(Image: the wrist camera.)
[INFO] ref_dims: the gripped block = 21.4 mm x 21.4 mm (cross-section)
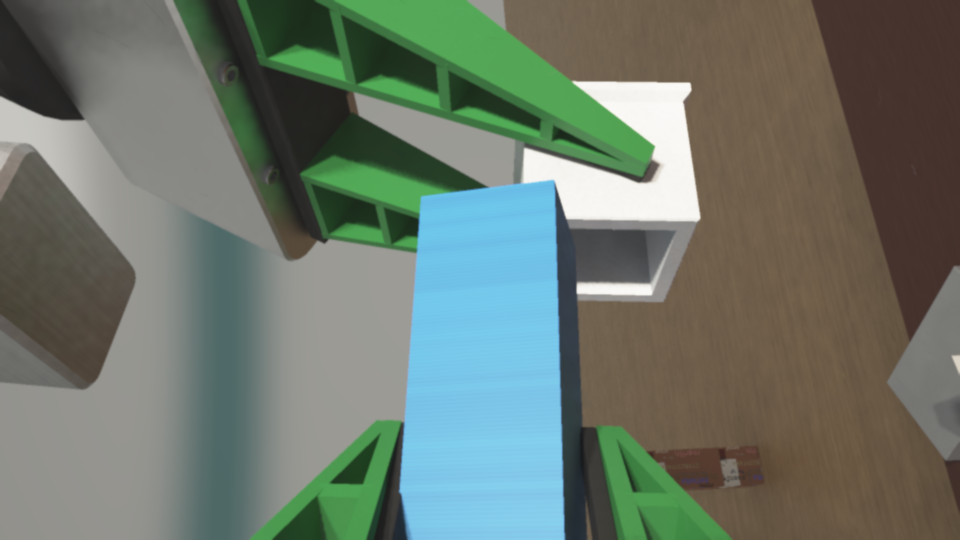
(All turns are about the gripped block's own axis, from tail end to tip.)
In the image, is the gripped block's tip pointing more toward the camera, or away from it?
away
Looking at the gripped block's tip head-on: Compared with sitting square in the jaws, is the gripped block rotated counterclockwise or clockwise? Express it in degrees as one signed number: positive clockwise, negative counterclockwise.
14
